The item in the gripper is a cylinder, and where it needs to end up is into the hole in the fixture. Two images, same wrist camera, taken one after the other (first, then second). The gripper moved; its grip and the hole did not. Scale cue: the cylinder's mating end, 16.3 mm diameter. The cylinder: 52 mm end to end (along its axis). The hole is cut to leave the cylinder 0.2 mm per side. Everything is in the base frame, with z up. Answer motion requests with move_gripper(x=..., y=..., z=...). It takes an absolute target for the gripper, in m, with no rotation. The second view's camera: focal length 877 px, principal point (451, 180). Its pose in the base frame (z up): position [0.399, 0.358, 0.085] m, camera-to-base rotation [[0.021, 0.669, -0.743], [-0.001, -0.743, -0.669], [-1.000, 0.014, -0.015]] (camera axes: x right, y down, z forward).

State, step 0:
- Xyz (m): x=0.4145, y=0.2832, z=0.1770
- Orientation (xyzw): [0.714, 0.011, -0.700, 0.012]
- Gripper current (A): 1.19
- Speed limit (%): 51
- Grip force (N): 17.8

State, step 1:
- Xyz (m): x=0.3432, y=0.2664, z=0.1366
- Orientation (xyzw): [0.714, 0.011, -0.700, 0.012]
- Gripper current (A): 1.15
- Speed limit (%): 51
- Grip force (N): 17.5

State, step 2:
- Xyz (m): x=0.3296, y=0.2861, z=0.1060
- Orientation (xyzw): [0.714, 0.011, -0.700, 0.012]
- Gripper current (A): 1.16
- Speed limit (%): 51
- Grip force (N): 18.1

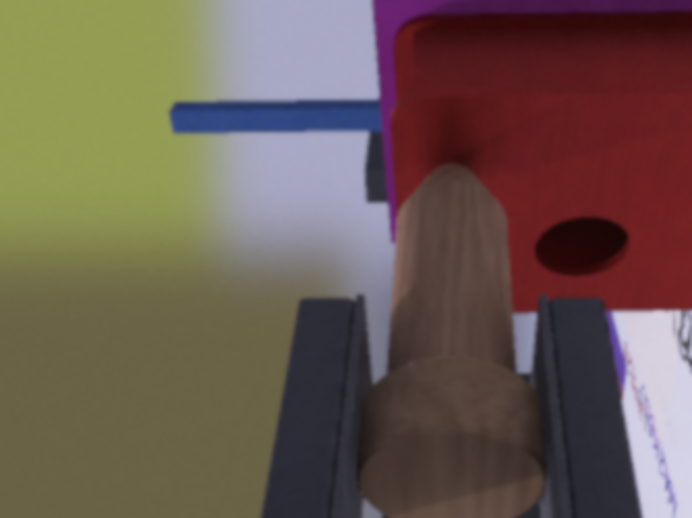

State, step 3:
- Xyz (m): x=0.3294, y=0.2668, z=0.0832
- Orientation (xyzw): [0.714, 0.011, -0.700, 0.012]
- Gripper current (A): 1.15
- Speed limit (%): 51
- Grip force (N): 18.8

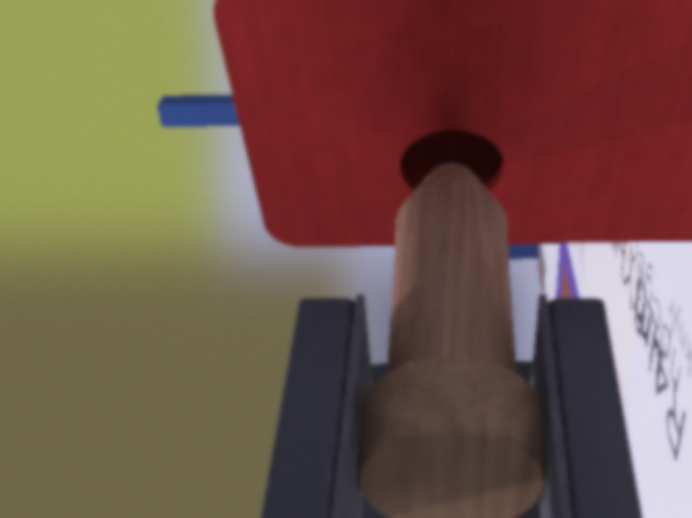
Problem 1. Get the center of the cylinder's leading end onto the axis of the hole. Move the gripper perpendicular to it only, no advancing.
move_gripper(x=0.3294, y=0.2668, z=0.0831)
